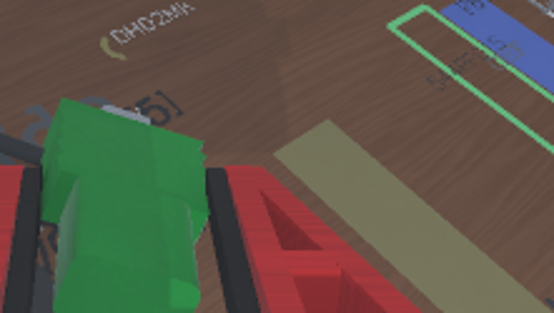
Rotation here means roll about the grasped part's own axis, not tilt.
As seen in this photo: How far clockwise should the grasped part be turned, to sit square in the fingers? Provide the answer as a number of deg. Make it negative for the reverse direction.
-19
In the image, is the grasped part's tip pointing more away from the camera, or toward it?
Away
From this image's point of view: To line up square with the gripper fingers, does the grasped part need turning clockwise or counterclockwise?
Counterclockwise
